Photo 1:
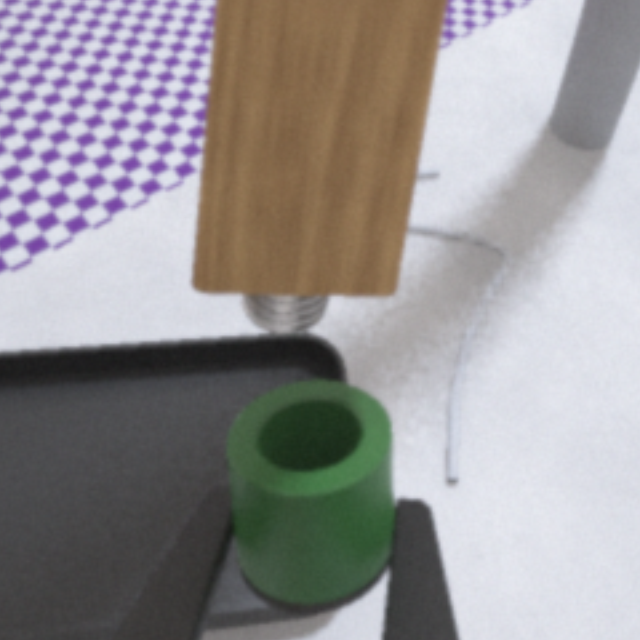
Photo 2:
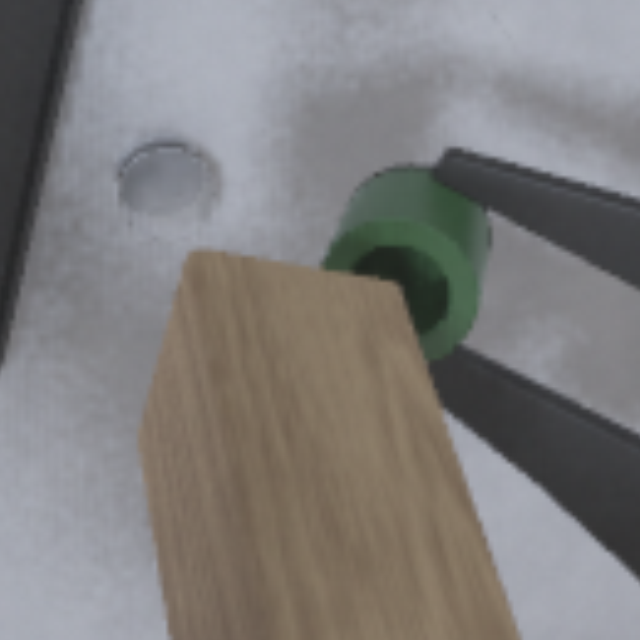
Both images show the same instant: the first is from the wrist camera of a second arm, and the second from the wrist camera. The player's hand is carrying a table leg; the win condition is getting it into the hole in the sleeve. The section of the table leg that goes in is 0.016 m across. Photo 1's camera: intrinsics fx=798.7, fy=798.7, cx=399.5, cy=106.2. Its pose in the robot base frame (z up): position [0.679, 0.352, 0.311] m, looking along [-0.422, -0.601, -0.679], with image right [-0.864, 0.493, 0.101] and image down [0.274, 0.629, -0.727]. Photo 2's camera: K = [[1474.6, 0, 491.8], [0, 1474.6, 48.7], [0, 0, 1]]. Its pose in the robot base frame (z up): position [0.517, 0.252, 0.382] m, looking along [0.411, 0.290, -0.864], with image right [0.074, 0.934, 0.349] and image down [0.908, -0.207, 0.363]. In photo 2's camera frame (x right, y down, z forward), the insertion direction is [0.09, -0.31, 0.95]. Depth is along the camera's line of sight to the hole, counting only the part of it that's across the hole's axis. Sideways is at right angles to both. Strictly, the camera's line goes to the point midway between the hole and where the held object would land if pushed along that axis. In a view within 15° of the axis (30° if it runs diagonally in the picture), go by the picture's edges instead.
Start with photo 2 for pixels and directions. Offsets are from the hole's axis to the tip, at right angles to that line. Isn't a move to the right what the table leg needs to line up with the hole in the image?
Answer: Yes
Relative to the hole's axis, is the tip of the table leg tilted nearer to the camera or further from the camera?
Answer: further
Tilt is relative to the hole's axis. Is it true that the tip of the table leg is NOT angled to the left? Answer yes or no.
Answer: no
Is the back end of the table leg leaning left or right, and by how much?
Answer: Right, 18°
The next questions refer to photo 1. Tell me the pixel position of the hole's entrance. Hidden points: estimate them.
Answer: (310, 430)
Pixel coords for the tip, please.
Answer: (285, 302)
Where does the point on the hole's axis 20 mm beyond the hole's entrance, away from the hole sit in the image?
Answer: (303, 324)
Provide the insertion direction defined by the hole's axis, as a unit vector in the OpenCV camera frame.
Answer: [0.01, 0.95, 0.31]
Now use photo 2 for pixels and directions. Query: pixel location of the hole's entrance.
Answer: (397, 294)
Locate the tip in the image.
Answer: (255, 306)
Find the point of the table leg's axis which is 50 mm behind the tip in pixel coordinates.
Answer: (298, 475)
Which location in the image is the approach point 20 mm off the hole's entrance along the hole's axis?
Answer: (377, 356)
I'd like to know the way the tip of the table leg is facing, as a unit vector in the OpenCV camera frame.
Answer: [-0.26, -0.26, 0.93]
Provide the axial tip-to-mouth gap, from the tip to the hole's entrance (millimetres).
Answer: 12 mm
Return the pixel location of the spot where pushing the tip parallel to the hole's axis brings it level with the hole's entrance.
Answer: (272, 272)
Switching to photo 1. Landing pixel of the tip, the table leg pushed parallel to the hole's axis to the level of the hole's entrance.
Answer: (288, 357)
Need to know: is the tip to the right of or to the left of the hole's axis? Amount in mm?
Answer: left, 3 mm
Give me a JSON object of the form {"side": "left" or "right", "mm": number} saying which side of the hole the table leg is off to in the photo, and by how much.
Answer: {"side": "left", "mm": 3}
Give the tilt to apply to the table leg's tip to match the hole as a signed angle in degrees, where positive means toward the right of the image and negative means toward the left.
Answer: +8°
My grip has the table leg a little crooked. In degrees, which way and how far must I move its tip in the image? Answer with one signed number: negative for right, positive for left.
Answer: -8°
